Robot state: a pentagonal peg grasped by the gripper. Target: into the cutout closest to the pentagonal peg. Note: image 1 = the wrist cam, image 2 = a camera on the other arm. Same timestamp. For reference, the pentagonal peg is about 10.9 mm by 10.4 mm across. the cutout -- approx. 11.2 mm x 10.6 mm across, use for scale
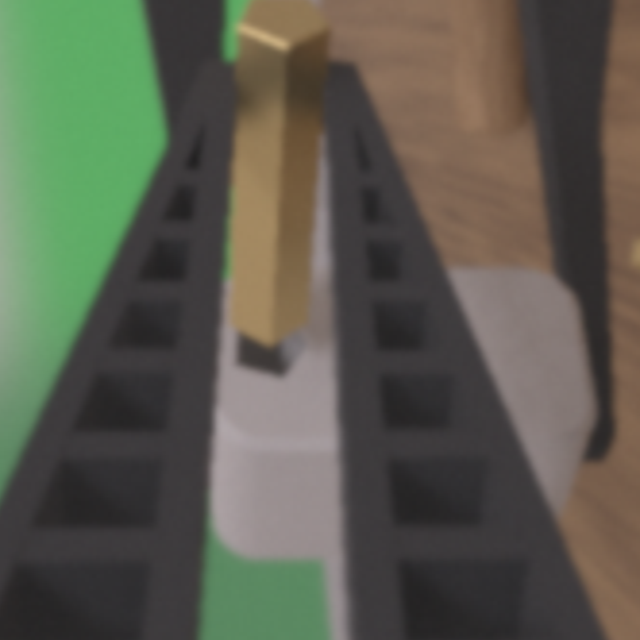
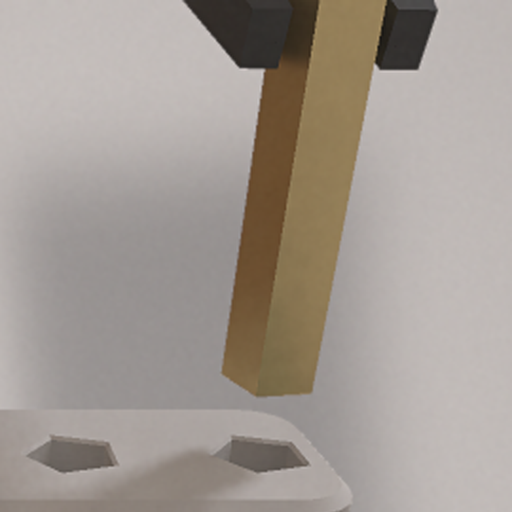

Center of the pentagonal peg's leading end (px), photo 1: [268, 315]
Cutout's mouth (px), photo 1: [270, 343]
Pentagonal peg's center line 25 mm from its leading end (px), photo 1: [274, 186]
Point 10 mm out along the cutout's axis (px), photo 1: [271, 303]
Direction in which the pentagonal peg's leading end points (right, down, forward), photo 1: [-0.07, 0.77, 0.63]
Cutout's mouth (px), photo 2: [259, 453]
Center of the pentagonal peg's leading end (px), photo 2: [269, 379]
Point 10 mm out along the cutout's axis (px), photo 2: [270, 376]
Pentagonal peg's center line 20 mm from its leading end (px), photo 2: [296, 218]
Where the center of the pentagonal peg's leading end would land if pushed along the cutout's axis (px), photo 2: [259, 448]
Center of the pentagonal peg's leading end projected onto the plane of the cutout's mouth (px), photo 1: [267, 351]
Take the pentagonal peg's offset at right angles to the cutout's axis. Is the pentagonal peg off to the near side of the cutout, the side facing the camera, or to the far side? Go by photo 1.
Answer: near
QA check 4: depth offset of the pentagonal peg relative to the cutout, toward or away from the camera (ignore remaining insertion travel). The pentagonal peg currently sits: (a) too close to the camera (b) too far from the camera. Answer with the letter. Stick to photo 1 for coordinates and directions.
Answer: a
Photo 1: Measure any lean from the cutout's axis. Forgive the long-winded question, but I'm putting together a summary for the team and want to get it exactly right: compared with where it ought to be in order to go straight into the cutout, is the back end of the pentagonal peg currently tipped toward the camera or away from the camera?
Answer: Away
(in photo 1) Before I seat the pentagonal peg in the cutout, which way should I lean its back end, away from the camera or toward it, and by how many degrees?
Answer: Toward the camera, by 7 degrees.
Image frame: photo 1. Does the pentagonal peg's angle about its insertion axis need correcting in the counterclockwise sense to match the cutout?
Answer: Yes.
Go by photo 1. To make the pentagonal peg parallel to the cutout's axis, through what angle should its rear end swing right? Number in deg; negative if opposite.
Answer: -1
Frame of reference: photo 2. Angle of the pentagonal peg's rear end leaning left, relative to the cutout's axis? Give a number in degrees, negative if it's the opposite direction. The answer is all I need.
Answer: -1
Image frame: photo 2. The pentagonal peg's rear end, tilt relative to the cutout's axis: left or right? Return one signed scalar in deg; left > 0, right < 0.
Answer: -1
